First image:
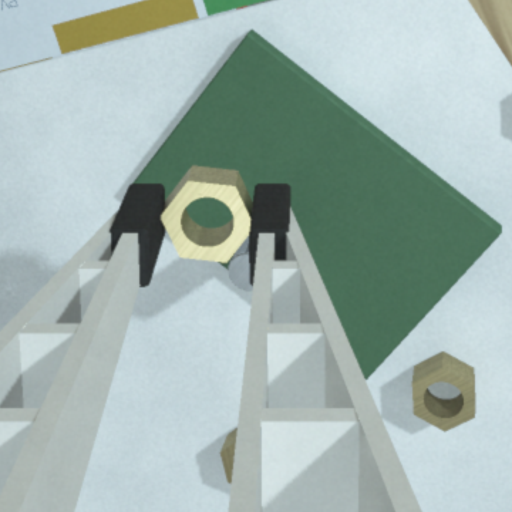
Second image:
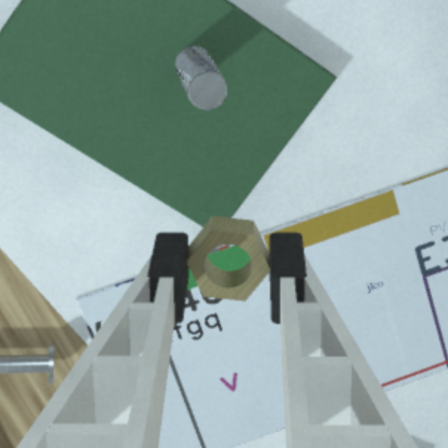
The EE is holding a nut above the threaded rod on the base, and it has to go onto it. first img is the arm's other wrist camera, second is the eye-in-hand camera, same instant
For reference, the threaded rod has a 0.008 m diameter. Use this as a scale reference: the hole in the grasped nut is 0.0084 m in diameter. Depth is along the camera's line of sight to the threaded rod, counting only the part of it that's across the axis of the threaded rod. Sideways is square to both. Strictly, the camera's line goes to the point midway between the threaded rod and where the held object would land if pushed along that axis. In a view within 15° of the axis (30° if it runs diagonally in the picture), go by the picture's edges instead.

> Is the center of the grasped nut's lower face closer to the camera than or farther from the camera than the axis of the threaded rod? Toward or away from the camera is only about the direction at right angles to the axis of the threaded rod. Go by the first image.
closer
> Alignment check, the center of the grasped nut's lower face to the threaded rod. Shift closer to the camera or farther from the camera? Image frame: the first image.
farther
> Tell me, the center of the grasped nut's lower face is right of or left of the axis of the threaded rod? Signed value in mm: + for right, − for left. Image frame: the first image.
-11.4
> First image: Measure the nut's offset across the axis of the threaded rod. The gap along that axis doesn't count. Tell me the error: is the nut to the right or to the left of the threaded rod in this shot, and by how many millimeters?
To the left, 11.4 millimeters
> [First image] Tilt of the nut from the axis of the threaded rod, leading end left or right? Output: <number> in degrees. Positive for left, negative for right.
+9.2
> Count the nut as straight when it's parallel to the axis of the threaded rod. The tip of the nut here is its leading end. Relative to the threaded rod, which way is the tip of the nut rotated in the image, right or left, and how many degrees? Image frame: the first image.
Left, 9.2 degrees
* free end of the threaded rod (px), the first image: (247, 272)
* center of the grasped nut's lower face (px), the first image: (211, 204)
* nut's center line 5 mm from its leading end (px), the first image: (208, 217)
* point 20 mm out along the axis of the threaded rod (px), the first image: (220, 327)
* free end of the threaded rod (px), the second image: (207, 91)
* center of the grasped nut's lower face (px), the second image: (229, 249)
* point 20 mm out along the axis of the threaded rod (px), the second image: (223, 121)
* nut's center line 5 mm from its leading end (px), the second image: (228, 261)
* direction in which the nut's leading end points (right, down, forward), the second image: [0.02, -0.30, 0.95]
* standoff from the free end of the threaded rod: 22.9 mm
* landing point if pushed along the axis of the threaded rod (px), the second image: (211, 202)
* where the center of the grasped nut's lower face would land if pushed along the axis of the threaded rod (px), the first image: (244, 154)
